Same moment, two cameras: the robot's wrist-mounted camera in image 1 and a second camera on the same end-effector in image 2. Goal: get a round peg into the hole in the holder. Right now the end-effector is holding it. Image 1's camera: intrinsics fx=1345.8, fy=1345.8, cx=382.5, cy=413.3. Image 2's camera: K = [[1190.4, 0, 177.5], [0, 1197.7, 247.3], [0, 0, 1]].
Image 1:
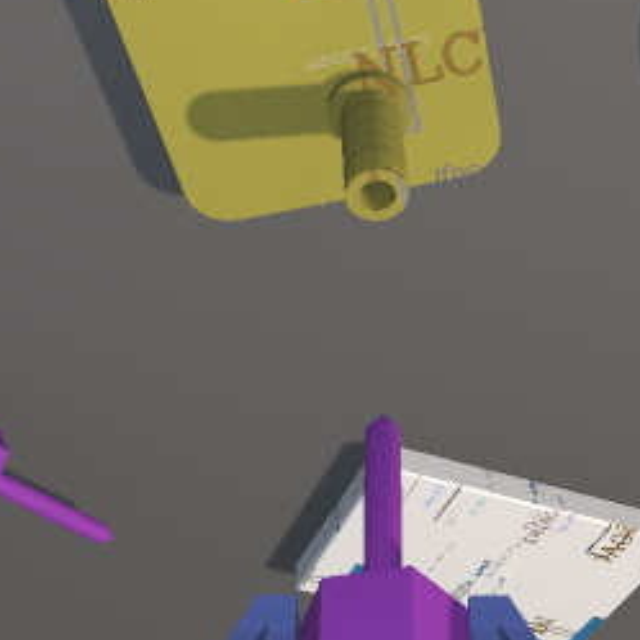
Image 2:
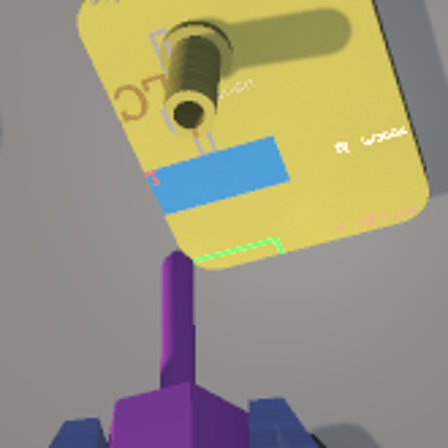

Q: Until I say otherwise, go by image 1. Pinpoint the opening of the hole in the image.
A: [376, 195]

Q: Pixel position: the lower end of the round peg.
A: [382, 418]

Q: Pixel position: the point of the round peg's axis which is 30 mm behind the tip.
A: [382, 603]

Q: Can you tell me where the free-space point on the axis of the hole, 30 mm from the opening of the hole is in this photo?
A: [388, 341]

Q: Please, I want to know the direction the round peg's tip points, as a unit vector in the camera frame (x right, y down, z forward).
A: [0.00, -0.68, 0.74]

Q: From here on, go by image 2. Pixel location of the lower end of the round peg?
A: [178, 252]

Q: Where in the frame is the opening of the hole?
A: [189, 114]

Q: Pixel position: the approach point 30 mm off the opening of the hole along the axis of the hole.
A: [176, 217]

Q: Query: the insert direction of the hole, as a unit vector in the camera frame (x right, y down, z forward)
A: [0.07, -0.61, 0.79]

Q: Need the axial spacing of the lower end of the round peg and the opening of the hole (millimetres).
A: 41.6 mm

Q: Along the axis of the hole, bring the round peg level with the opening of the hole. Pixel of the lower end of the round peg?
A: [194, 103]

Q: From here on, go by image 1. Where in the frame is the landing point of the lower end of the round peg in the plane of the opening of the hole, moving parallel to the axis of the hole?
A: [367, 207]

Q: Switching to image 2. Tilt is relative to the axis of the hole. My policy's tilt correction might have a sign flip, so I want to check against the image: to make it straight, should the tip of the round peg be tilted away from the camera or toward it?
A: The tip should be tilted away from the camera.

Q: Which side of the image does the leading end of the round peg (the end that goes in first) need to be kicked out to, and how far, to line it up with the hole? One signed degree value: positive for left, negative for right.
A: -4°

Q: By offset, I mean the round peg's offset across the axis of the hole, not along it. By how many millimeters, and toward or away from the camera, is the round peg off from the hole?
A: 2.4 mm toward the camera.

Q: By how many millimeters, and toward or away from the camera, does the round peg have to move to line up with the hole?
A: 2.4 mm away from the camera.
